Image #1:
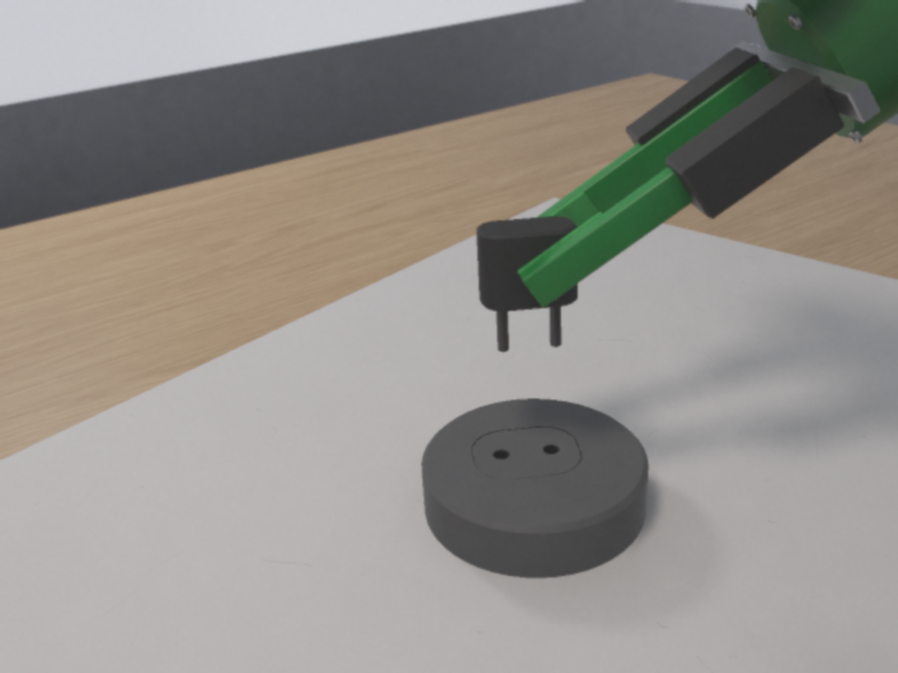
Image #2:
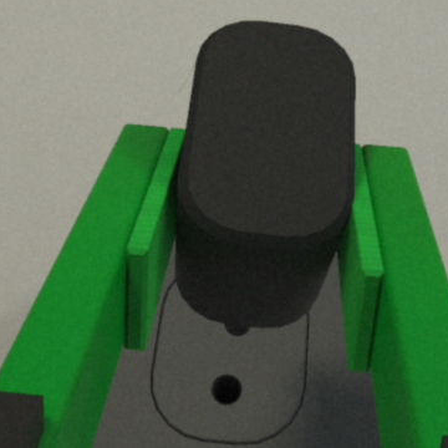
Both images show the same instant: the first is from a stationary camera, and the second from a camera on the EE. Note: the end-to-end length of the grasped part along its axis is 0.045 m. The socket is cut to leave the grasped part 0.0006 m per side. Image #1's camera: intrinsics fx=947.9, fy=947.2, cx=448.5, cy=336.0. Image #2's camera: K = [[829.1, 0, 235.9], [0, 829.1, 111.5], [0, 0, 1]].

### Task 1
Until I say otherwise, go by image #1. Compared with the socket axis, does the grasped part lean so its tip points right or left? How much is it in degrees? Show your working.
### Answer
Tip at x=529, y=348
30 mm back along its center line: x=527, y=268
If it were straight, that would be at x=528, y=271
The difference has a component of 1.2 px left
At about 2.91 px/mm, that's 1.2 / 2.91 = 0.4 mm
Its back end leans asin(0.4 / 30) = 1° that way, so its tip points right
Answer: 1° right

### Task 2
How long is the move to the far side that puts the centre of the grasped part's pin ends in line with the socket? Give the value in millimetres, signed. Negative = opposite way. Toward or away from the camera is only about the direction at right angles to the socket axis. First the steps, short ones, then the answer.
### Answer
Image #1: tip at x=529, y=348, socket at x=526, y=451
Image #2: tip at x=242, y=270, socket at x=231, y=344
Let g be the gap along the axis, d the offset away from image #1's camera, and s the offset to the right in image #1
s ≈ 1.7 mm
In image #1 it looks 37.0 mm out along the axis: 0.82 g + 0.58 d = 37.0
In image #2 it looks 3.2 mm across the axis (right is positive): 0.93 d - 0.37 s = 3.2
Solving: g = 42.2 mm, d = 4.1 mm
Answer: -4.1

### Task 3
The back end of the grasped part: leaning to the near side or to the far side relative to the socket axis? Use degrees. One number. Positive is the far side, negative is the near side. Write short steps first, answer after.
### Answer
If it were straight, the grasped part would be seen about 61° from end-on
It's seen about 68° from end-on
Its back end leans 68 - 61 = 7° to the far side, so its tip points to the near side
Answer: 7

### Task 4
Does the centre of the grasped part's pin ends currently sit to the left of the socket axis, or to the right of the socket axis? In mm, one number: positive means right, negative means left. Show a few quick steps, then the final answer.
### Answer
Tip at x=529, y=348, socket at x=526, y=451
Gap along the axis ≈ 42.3 mm
Pushed straight in, it lands at x=530, y=445
Its miss has a component of 4.6 px right
Scale that way ≈ 2.66 px/mm
Offset = 4.6 / 2.66 = 1.7 mm
Answer: 1.7
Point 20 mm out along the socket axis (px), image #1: x=525, y=406
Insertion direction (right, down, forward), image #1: [0.05, 0.88, 0.47]
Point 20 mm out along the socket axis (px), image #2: x=227, y=307
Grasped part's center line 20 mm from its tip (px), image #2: x=253, y=214
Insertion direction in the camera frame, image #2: [0.03, 0.59, 0.81]
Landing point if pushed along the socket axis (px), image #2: x=247, y=357
